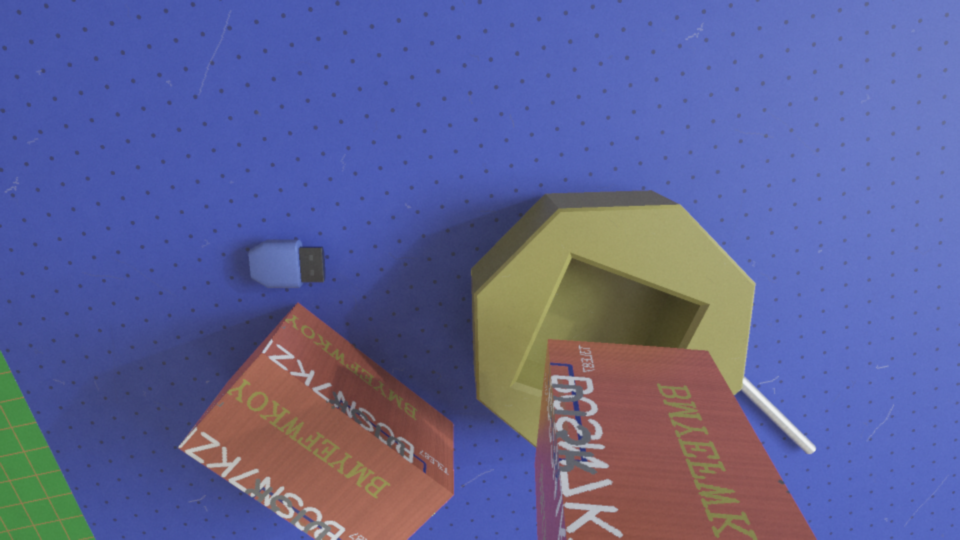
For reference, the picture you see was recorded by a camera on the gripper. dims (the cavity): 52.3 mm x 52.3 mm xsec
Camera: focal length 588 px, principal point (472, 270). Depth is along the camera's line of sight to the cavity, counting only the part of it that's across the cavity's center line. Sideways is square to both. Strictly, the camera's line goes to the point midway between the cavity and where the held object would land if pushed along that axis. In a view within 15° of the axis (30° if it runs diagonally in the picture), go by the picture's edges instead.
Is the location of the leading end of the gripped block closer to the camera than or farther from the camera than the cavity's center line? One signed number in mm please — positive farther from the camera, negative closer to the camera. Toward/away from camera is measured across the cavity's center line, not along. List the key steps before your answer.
Leading end at (616, 409), cavity at (608, 346)
Gap along the axis ≈ 32.9 mm
Pushed straight in, it lands at (592, 364)
Its miss has a component of 8.2 px farther from the camera
Scale that way ≈ 2.41 px/mm
Offset = 8.2 / 2.41 = 3.4 mm
Final answer: 3.4
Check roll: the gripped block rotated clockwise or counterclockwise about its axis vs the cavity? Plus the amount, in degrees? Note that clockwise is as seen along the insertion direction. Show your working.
Across its leading end, its midline runs from (540, 404) to (692, 415)
Matched to the cavity, that would run from (546, 384) to (684, 435)
So it's rolled about 19° counterclockwise
Final answer: counterclockwise, 19 degrees
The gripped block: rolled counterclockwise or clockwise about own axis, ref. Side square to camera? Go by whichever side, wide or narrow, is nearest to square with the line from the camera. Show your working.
Across its leading end, its midline runs from (540, 404) to (692, 415)
Square to the camera, that would run from (542, 424) to (693, 394)
So it's rolled about 19° clockwise
Final answer: clockwise
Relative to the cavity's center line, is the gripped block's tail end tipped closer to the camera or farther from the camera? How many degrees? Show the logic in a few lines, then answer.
If it were straight, the gripped block would be seen about 34° from end-on
It's seen about 37° from end-on
Its tail end leans 37 - 34 = 3° farther from the camera, so its leading end points closer to the camera
Final answer: farther, 3 degrees
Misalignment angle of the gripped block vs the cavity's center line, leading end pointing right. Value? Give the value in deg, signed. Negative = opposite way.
8
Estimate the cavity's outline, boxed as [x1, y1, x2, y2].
[516, 259, 702, 425]
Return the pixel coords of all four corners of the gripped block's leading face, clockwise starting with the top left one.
(547, 338), (707, 350), (679, 475), (534, 463)
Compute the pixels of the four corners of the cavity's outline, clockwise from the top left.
(572, 259), (702, 307), (640, 425), (516, 384)
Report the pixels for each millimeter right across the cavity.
2.7
